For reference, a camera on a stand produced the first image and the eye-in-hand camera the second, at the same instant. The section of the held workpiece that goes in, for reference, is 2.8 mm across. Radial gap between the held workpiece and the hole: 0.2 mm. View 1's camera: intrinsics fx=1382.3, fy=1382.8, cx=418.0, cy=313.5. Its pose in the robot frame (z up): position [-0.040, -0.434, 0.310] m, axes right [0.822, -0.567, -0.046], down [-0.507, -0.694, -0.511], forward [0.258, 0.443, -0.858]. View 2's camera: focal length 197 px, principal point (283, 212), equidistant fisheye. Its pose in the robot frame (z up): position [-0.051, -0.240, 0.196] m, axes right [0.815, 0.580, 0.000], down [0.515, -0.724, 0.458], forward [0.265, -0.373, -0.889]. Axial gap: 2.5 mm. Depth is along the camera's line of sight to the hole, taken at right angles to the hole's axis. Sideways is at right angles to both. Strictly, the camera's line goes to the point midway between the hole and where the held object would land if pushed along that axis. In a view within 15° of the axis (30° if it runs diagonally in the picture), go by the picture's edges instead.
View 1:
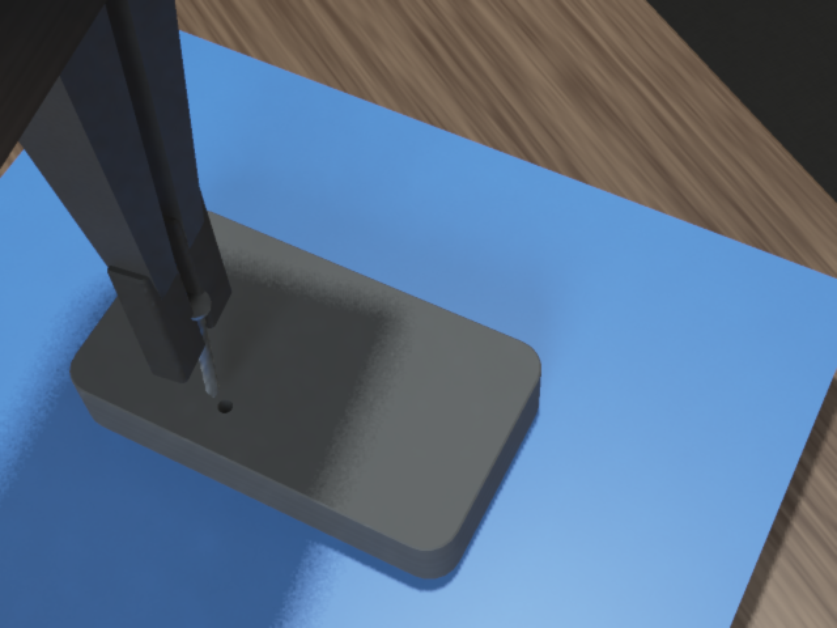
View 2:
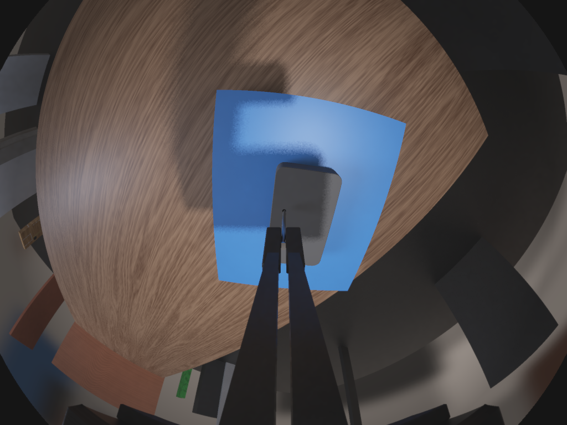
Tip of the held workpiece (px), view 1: (214, 397)
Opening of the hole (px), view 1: (225, 406)
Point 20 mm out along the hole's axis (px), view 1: (208, 359)
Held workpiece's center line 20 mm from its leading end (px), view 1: (205, 354)
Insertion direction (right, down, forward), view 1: [0.05, 0.51, 0.86]
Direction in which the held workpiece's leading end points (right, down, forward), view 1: [-0.04, 0.46, 0.89]
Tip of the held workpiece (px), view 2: (284, 210)
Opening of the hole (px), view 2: (284, 210)
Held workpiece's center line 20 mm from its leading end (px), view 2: (283, 225)
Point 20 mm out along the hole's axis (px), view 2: (284, 223)
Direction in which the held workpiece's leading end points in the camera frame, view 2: [0.02, -0.55, 0.84]
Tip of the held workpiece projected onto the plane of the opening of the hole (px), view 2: (284, 208)
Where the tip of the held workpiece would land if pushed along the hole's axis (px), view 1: (216, 402)
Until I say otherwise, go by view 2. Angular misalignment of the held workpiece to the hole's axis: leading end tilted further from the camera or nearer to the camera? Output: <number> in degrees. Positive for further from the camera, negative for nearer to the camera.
-6
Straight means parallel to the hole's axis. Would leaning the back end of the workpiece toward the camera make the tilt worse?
No
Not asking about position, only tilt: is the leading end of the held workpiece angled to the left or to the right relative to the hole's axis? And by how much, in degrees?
Right, 1°
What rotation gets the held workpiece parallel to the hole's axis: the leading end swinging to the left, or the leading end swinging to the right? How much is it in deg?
Left, 1°
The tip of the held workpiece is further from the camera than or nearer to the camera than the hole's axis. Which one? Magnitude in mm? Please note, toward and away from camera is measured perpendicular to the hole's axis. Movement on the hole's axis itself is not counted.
Nearer, 2.1 mm
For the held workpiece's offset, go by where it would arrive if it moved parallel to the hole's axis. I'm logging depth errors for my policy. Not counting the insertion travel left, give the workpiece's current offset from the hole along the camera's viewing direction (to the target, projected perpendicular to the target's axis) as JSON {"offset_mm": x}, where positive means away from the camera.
{"offset_mm": -2.1}
